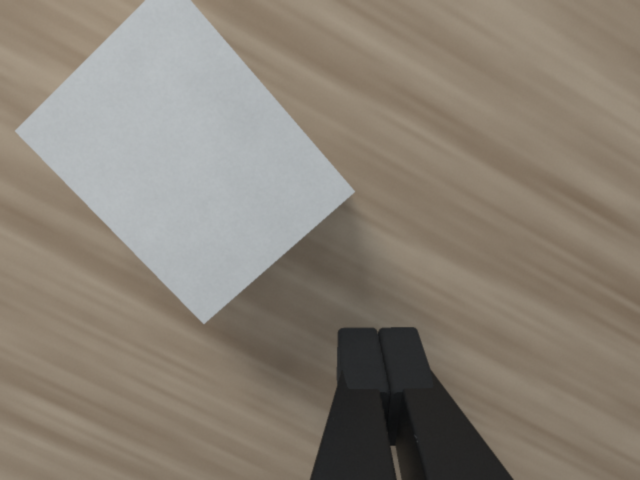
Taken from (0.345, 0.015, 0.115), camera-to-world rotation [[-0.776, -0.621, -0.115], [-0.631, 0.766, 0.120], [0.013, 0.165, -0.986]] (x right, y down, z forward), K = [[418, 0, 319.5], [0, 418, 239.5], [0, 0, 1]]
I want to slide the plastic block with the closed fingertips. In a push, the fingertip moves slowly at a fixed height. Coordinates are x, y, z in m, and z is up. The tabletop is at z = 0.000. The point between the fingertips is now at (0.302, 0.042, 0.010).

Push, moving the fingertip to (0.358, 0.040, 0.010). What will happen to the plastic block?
It slides, and turns clockwise by about 25° (seen from above).
